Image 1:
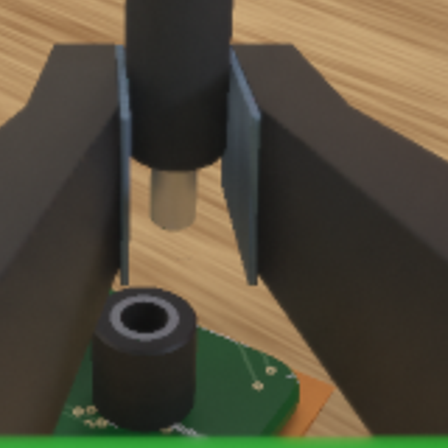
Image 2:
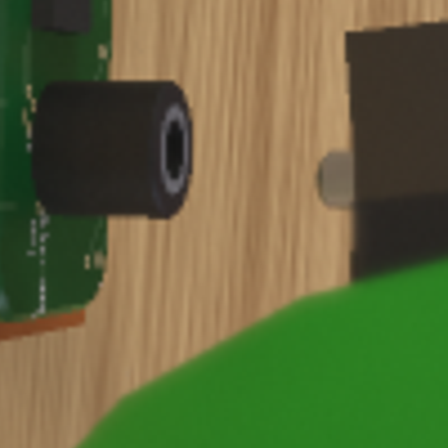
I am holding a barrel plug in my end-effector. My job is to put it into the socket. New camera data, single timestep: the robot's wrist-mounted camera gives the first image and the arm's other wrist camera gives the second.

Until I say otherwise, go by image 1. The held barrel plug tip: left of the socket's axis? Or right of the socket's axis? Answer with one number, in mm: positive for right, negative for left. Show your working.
Tip at x=172, y=221, socket at x=144, y=317
Gap along the axis ≈ 13.9 mm
Pushed straight in, it lands at x=170, y=316
Its miss has a component of 25.8 px right
Scale that way ≈ 8.17 px/mm
Offset = 25.8 / 8.17 = 3.2 mm
So: 3.2
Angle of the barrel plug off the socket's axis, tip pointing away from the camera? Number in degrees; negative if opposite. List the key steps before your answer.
If it were straight, the barrel plug would be seen about 55° from end-on
It's seen about 54° from end-on
Its tail end leans 55 - 54 = 1° closer to the camera, so its tip points farther from the camera
So: 1
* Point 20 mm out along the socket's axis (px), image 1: x=146, y=178
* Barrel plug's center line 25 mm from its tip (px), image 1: x=178, y=35
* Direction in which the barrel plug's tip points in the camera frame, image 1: [0.00, 0.91, 0.42]
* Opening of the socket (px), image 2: x=174, y=149
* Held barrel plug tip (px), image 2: x=321, y=179
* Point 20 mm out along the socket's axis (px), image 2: x=382, y=152
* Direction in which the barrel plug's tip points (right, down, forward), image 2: [-0.95, -0.01, 0.32]
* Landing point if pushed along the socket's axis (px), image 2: x=180, y=176
